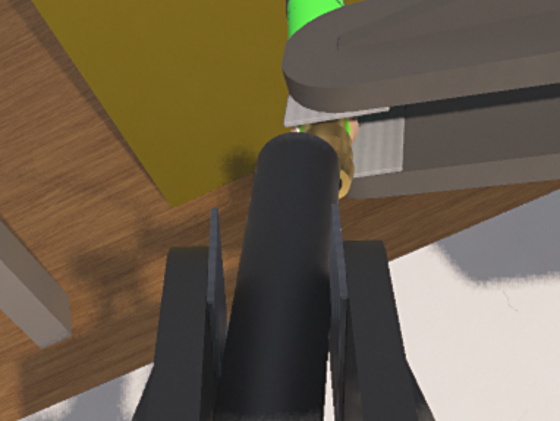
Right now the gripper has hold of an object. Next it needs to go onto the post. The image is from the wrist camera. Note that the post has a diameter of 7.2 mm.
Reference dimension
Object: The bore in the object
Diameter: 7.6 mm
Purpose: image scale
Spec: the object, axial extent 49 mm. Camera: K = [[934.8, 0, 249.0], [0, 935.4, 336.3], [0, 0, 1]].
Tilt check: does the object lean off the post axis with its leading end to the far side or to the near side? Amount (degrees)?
0.6 deg to the far side
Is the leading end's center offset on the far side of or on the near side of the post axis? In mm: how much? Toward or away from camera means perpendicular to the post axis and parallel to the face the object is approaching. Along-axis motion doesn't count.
3.7 mm to the near side
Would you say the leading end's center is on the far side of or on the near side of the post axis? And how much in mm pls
3.7 mm to the near side
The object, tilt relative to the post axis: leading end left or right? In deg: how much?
5.3 deg right
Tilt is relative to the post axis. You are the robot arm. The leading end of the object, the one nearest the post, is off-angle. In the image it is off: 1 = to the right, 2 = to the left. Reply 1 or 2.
1
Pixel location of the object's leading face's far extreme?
(300, 200)
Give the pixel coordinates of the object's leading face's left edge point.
(257, 167)
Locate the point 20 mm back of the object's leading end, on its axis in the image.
(286, 269)
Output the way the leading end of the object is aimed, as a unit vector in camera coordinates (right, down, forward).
[0.11, -0.71, 0.69]
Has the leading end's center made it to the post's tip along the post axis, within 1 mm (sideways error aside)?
yes
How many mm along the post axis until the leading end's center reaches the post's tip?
0.6 mm
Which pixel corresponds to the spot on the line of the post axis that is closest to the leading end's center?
(329, 187)
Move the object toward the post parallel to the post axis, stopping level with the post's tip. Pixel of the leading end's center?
(298, 163)
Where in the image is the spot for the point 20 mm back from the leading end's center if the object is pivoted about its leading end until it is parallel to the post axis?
(302, 270)
